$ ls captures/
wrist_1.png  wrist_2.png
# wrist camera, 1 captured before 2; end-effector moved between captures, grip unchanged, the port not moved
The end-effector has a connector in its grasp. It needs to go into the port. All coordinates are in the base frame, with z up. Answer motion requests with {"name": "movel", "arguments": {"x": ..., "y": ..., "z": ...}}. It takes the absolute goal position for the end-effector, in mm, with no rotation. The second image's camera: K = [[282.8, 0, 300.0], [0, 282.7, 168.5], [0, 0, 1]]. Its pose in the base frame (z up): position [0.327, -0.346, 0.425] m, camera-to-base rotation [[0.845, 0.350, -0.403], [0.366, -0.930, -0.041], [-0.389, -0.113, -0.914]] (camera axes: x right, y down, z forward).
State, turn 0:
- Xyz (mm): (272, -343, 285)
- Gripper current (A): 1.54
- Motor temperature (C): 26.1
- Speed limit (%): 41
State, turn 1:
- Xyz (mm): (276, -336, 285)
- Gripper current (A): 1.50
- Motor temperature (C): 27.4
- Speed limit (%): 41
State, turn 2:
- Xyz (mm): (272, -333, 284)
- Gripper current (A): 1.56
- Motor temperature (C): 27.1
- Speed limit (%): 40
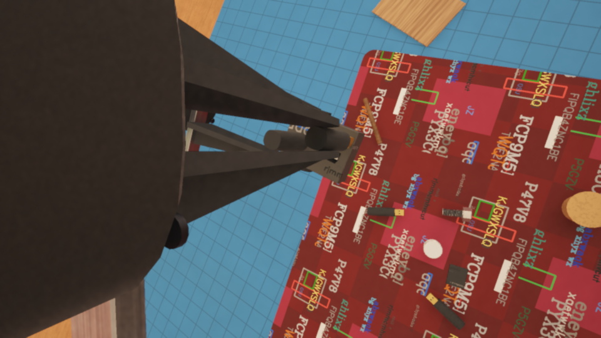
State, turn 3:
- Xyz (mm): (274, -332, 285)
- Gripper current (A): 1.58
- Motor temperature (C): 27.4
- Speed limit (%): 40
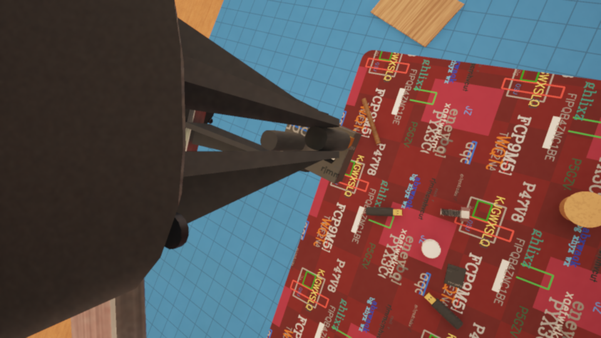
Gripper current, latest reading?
1.58 A

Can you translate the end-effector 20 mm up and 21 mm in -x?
{"name": "movel", "arguments": {"x": 253, "y": -332, "z": 305}}

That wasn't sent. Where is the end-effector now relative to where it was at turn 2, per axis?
(2, 1, 1)

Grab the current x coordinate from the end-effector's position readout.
274 mm
